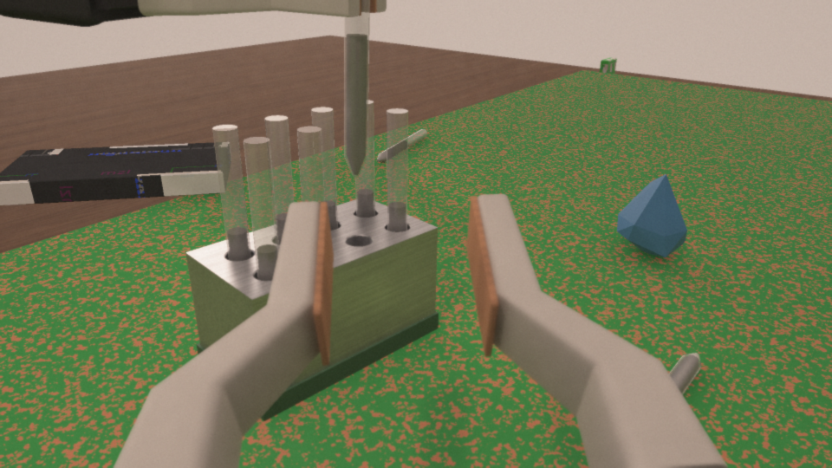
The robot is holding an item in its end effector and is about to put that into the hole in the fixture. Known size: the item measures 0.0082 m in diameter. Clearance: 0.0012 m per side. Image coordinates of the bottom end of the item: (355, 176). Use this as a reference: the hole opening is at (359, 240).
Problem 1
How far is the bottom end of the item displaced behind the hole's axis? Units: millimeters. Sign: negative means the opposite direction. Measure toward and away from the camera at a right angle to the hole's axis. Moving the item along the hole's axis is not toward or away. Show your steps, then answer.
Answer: Leading end at (355, 176), hole at (359, 240)
Gap along the axis ≈ 29.7 mm
Pushed straight in, it lands at (357, 250)
Its miss has a component of 10.0 px toward the viewer
Scale that way ≈ 1.11 px/mm
Offset = 10.0 / 1.11 = 9.0 mm
=> -9.0
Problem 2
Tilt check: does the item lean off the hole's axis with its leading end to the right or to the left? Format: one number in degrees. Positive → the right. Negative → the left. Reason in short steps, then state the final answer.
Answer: Leading end at (355, 176)
50 mm back along its center line: (357, 31)
If it were straight, that would be at (351, 32)
The difference has a component of 5.3 px to the right
At about 3.05 px/mm, that's 5.3 / 3.05 = 1.7 mm
Its back end leans asin(1.7 / 50) = 2° that way, so its leading end points to the left
=> -2
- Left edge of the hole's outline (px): (345, 240)
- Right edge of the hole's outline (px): (372, 240)
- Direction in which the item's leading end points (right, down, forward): [-0.05, 0.92, 0.39]
